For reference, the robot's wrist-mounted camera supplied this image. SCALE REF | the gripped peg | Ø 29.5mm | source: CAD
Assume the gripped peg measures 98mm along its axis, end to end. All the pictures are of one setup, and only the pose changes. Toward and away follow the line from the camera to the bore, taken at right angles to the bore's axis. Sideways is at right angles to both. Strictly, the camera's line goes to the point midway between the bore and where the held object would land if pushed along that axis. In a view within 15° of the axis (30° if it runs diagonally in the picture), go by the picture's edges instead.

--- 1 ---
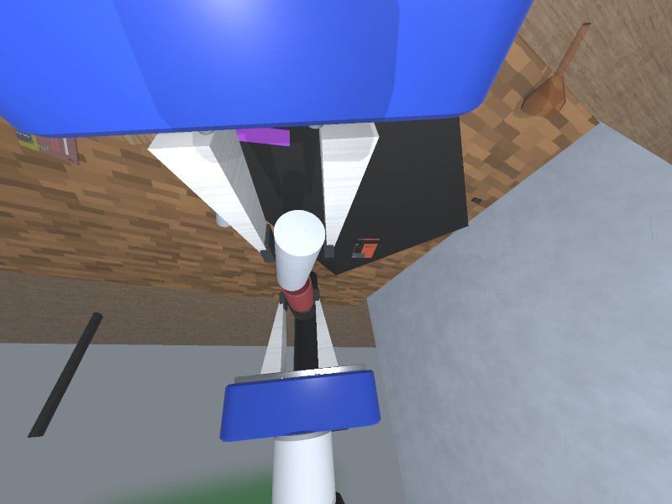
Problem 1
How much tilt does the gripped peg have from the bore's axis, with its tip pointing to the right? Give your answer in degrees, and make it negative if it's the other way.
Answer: -7.3
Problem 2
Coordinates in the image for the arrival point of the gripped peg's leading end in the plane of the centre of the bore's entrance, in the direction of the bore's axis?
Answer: (296, 287)

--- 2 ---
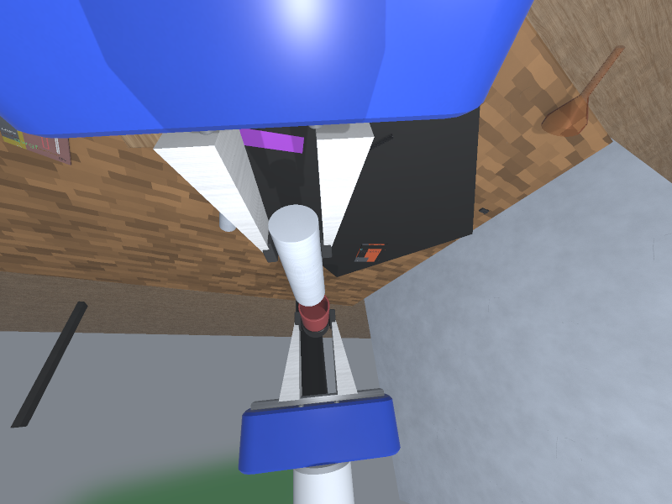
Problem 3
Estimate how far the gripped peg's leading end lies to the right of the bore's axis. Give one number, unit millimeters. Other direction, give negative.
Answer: -2.7
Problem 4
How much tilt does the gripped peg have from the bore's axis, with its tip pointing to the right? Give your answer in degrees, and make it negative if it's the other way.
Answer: 2.2
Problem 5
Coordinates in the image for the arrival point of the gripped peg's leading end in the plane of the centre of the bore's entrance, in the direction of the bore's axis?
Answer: (310, 301)

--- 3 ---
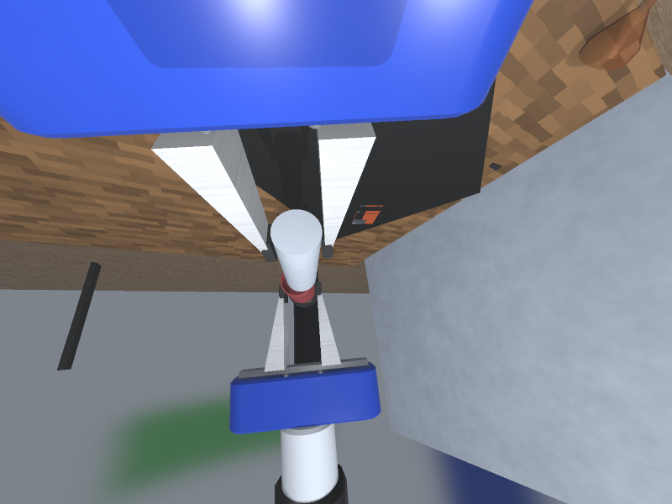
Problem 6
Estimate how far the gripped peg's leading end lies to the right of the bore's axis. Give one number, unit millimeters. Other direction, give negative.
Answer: 5.5
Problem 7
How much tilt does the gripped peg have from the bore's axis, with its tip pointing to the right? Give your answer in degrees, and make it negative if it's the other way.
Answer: -5.1
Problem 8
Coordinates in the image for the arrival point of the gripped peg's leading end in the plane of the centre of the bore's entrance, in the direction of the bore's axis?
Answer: (301, 278)

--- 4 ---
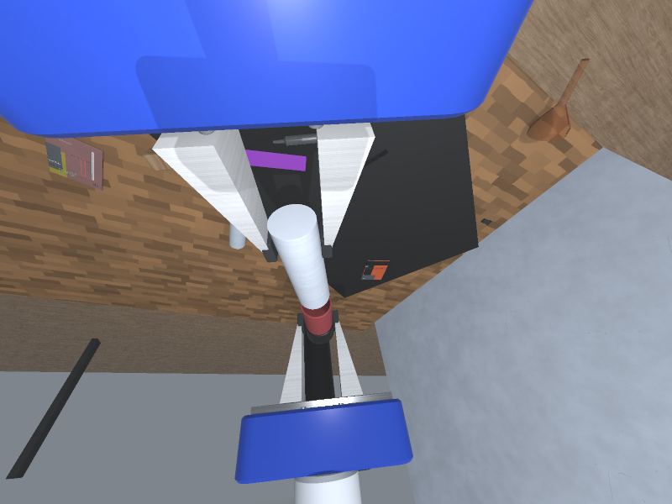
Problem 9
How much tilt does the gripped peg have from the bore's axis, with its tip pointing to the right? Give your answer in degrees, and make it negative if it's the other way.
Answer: 3.3
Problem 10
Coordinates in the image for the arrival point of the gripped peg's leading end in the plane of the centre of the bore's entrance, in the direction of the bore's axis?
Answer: (316, 307)

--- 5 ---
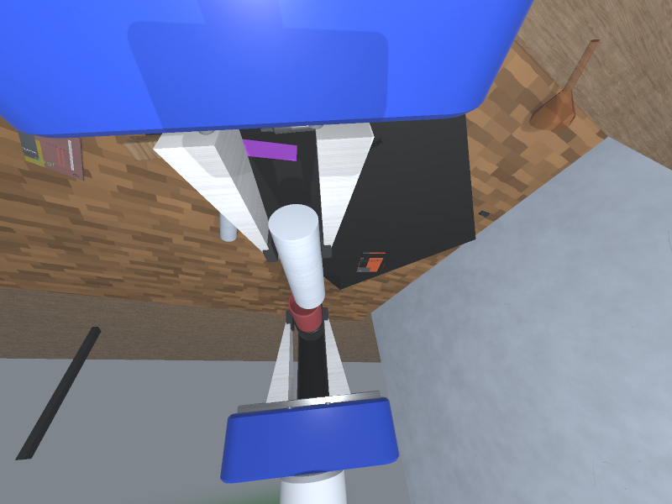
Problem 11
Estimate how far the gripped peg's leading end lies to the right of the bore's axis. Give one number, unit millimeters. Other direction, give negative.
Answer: 6.6
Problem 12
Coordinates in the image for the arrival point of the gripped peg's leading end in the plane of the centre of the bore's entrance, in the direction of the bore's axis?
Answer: (311, 303)

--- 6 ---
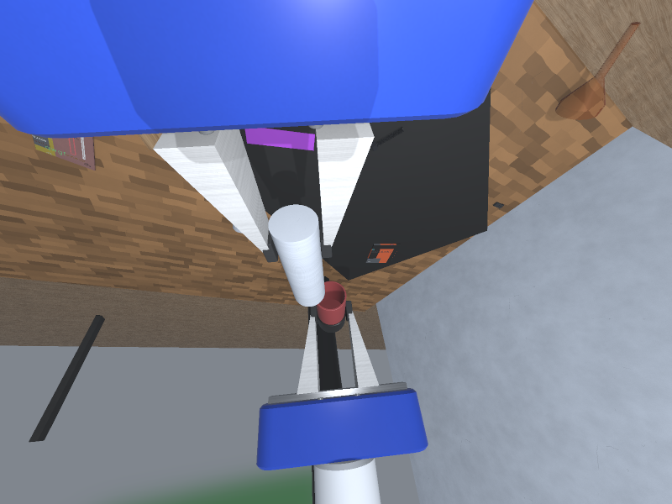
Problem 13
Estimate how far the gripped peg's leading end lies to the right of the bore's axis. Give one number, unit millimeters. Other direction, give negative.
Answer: -20.1
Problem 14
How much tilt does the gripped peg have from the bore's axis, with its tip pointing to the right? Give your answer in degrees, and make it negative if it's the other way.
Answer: 0.0
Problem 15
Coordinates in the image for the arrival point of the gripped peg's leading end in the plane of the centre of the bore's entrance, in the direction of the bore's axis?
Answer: (311, 299)

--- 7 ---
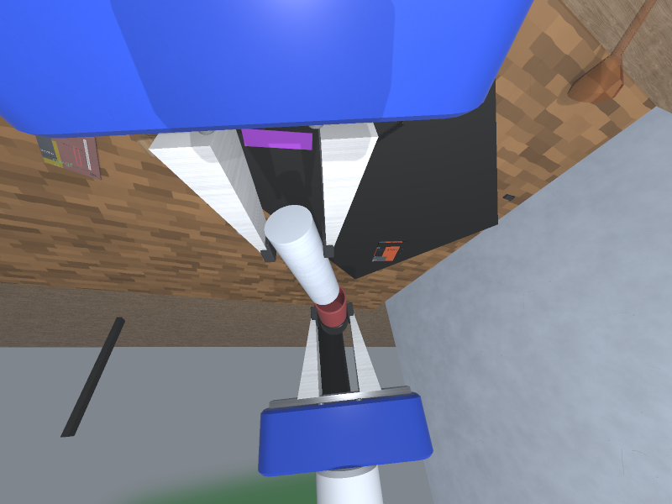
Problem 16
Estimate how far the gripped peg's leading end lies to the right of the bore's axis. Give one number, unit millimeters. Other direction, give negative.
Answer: -4.0
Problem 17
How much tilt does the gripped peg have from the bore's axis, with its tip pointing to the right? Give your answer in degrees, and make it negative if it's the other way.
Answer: 7.0
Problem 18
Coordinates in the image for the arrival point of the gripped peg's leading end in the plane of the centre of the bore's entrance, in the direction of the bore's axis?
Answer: (325, 296)

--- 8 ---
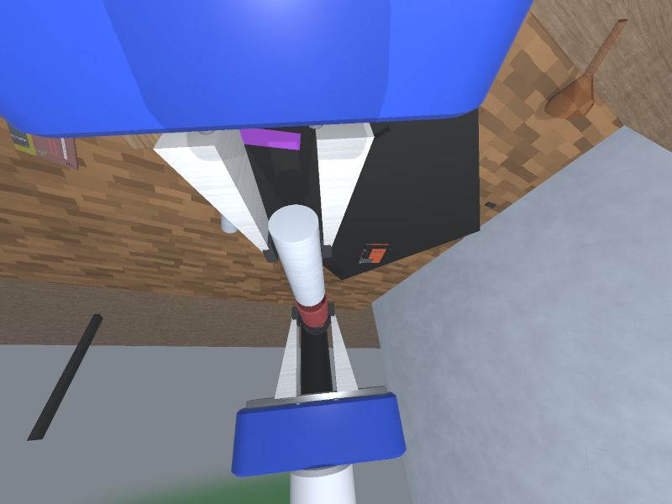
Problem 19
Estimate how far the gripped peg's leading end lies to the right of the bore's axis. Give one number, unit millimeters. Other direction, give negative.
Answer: 0.0
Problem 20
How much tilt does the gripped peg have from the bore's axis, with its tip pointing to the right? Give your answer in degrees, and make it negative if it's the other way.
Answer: 0.0
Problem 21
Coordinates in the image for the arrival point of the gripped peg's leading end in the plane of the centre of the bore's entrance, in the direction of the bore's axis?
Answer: (311, 297)
